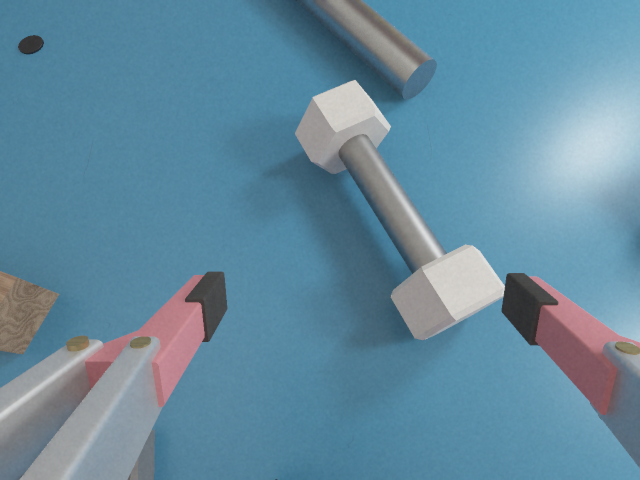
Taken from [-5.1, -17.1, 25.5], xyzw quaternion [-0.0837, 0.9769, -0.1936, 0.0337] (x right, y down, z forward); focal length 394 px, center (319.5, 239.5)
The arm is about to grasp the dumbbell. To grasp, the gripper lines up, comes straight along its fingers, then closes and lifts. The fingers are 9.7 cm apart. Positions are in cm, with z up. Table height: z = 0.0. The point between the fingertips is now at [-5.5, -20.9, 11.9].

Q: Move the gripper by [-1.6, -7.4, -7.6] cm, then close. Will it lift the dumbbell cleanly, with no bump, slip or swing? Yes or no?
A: No

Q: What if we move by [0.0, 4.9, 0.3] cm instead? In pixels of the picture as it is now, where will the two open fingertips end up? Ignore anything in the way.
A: [181, 442] and [506, 449]

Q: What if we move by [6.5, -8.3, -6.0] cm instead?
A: [183, 165] and [348, 165]

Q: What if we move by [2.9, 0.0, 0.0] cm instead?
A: [149, 277] and [418, 279]

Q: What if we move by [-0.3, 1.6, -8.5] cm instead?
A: [263, 362] and [445, 365]

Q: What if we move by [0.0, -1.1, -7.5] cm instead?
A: [266, 307] and [447, 309]

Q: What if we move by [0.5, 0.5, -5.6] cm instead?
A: [242, 328] and [445, 330]

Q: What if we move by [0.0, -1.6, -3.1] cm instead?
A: [253, 275] and [475, 276]

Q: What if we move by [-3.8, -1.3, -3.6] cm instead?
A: [337, 298] and [561, 299]
